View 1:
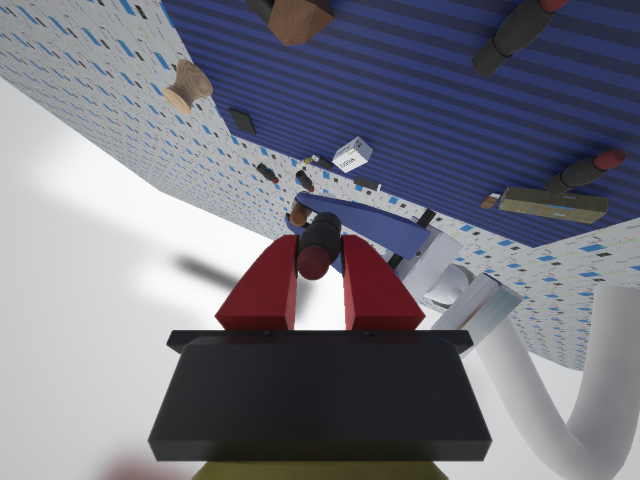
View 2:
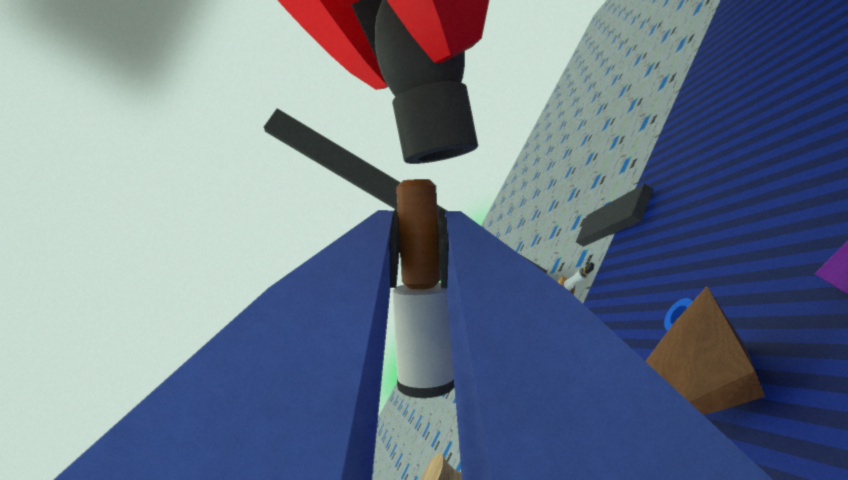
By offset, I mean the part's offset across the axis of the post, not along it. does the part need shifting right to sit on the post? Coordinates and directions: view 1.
no

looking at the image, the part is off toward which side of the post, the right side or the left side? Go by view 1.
the right side

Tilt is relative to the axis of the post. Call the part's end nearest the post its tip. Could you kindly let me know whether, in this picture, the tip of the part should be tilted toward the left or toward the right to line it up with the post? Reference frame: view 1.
The tip should be tilted toward the left.

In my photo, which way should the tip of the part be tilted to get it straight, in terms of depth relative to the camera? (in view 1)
Away from the camera

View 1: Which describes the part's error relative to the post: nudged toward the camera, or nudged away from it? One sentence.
It's nudged away from the camera.

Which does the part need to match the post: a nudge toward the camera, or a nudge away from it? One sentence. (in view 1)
It needs a nudge toward the camera.
